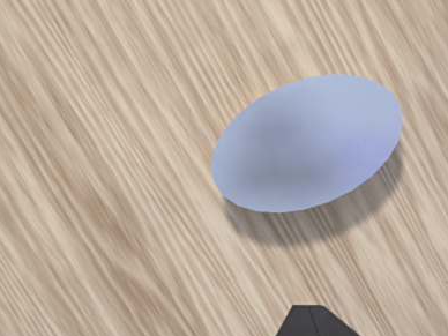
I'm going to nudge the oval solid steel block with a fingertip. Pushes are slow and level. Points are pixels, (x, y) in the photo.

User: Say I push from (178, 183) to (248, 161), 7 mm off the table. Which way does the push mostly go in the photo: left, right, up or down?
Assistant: right

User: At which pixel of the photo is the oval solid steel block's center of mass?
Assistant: (304, 143)

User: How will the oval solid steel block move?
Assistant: It slides along with almost no turn.
